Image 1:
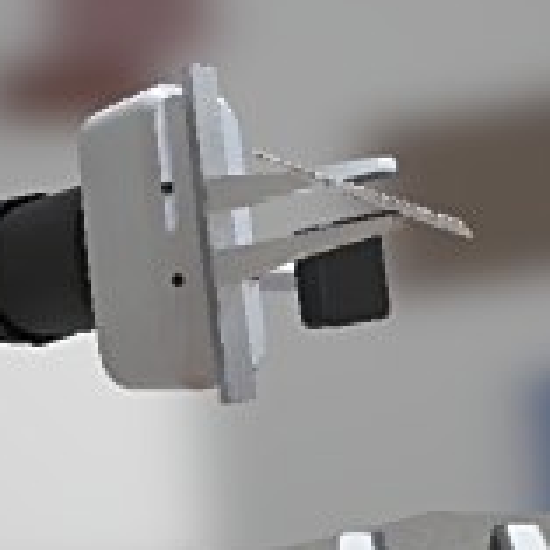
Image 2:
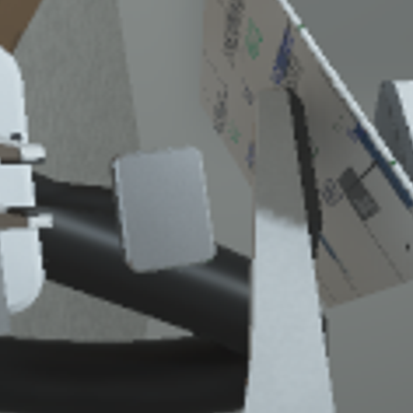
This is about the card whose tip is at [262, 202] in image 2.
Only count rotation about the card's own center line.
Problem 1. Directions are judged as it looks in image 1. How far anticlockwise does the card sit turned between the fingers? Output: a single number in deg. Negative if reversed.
-28
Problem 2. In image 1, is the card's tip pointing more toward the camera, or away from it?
toward
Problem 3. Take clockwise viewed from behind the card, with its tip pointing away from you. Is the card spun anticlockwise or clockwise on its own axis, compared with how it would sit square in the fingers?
anticlockwise
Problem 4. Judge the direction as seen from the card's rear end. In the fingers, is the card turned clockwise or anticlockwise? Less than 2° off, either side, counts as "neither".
anticlockwise
